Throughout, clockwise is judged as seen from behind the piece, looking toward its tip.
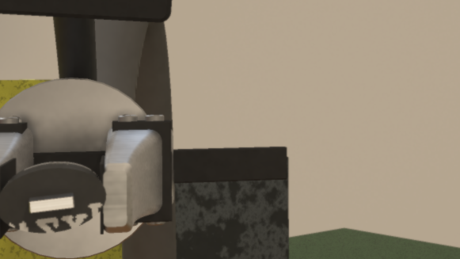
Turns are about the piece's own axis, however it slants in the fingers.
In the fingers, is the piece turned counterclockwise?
No

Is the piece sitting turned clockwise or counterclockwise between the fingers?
Clockwise
